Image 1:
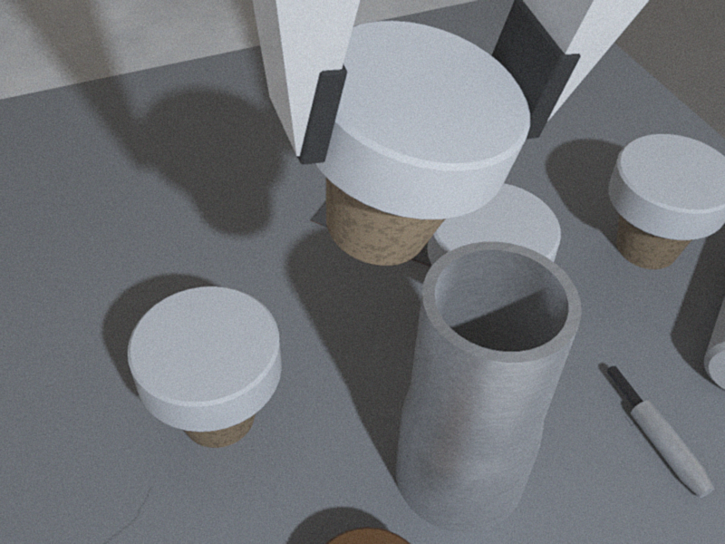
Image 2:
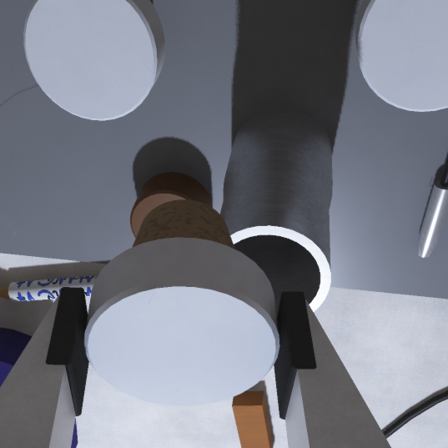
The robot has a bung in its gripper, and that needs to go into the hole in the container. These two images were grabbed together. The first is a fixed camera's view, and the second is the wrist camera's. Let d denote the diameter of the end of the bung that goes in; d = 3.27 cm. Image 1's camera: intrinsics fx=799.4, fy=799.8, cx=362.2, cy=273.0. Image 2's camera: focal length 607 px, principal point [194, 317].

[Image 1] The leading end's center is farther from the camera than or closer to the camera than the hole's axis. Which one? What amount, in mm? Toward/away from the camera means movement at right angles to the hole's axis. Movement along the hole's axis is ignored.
Farther, 5.2 mm

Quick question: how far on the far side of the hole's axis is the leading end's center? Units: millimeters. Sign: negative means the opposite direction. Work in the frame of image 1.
5.2

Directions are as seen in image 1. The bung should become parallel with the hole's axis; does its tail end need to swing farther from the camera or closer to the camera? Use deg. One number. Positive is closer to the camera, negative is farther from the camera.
-1

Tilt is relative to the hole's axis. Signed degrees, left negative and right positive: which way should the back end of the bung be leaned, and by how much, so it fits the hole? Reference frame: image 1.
-11°

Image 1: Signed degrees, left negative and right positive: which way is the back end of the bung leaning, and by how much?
+11°

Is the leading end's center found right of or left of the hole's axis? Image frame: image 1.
Left

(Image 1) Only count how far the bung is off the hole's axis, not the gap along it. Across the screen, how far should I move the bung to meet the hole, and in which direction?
32.8 mm to the right

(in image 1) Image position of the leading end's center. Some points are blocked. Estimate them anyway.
[376, 225]

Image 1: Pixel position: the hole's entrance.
[501, 298]

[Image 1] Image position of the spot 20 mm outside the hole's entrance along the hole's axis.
[515, 241]

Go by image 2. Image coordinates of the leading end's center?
[184, 235]

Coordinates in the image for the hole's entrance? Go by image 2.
[267, 279]

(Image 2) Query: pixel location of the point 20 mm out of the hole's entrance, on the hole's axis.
[263, 319]

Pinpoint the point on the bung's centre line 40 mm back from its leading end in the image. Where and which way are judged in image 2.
[182, 344]

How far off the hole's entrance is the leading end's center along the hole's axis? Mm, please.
13.9 mm

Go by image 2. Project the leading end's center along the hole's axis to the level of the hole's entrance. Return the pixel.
[191, 210]

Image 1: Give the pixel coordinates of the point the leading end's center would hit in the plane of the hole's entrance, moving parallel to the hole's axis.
[374, 264]
